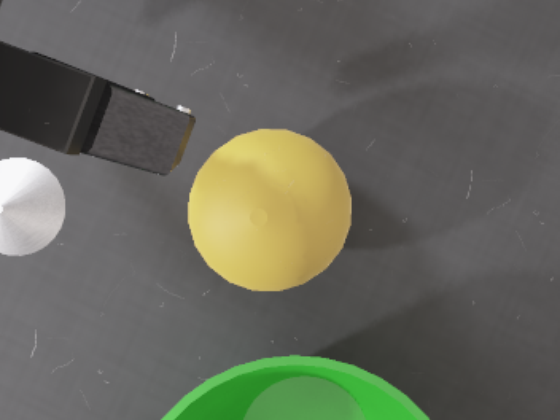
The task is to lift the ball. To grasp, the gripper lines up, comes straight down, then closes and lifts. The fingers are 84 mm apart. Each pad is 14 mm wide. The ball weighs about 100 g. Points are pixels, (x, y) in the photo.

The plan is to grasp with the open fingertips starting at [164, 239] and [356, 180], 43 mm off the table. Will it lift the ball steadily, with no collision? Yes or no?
Yes
